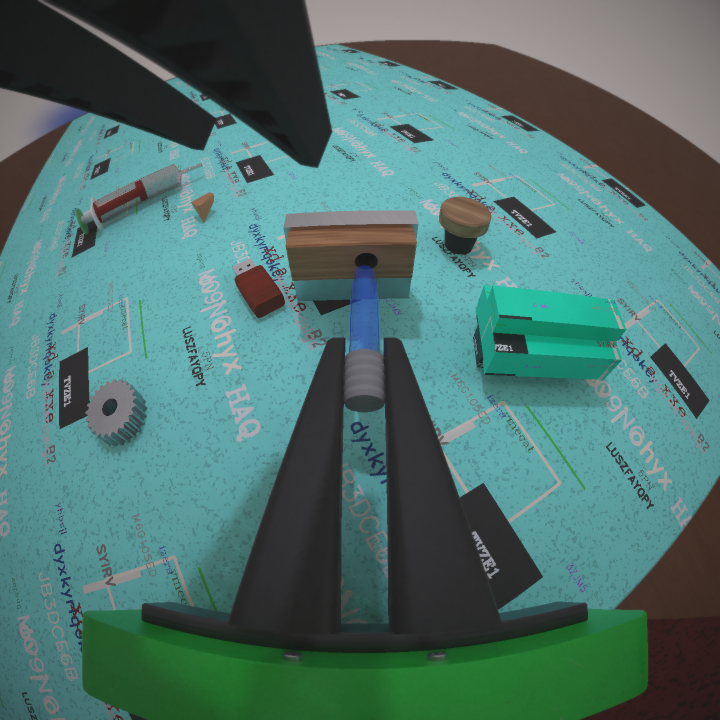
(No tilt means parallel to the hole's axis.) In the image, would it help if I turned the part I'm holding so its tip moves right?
No
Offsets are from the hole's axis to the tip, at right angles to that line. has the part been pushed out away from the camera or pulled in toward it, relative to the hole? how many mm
pushed out away from the camera, 4.1 mm
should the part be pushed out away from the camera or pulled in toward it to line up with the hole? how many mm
pulled in toward the camera, 4.1 mm
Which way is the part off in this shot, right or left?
It's off to the left.
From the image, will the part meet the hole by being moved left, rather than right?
No
